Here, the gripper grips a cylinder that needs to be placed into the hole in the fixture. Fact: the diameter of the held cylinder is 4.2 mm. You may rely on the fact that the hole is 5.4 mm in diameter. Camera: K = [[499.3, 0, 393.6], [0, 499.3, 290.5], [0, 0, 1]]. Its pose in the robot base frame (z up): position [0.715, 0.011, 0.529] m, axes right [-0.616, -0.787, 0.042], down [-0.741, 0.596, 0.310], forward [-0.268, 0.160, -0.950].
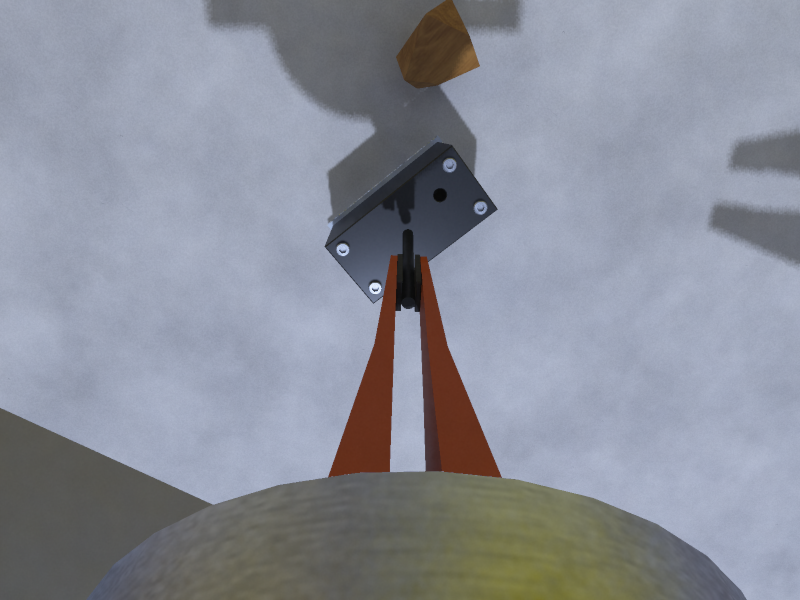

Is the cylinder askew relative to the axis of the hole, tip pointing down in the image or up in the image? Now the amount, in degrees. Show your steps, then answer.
Tip at (407,234)
50 mm back along its center line: (408,298)
If it were straight, that would be at (419,267)
The difference has a component of 31.8 px down in the image
At about 3.13 px/mm, that's 31.8 / 3.13 = 10.2 mm
Its back end leans asin(10.2 / 50) = 12° that way, so its tip points up in the image
Answer: 12° up

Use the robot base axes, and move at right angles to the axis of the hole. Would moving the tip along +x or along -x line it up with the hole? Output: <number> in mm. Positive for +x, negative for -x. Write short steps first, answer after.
Move right ≈ 13.6 mm, along [-0.62, -0.79, 0.00]
Move down in the image ≈ -14.1 mm, along [-0.79, 0.62, 0.00]
x: 13.6 × -0.62 + -14.1 × -0.79 = 2.7 mm
Answer: 2.7

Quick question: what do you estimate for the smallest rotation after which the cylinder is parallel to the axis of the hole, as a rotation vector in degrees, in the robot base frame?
[10, 7, 0]

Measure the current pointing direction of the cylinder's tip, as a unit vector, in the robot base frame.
[0.12, -0.17, -0.98]

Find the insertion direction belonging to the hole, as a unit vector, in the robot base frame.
[0.00, 0.00, -1.00]

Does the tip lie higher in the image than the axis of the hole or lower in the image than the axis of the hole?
Lower

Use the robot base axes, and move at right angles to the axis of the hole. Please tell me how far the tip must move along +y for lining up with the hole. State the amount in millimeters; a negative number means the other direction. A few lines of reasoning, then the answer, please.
Move right ≈ 13.6 mm, along [-0.62, -0.79, 0.00]
Move down in the image ≈ -14.1 mm, along [-0.79, 0.62, 0.00]
y: 13.6 × -0.79 + -14.1 × 0.62 = -19.5 mm
Answer: -19.5
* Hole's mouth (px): (440,195)
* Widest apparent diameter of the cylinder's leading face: 11 px
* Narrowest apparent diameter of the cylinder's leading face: 10 px
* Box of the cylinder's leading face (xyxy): [402, 229, 413, 238]
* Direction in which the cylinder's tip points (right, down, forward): [0.02, -0.50, 0.87]

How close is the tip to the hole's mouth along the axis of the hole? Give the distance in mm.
Can't tell exactly from nearly end-on: about 0 to 18 mm. A side view would settle it.
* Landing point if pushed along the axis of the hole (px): (406,229)
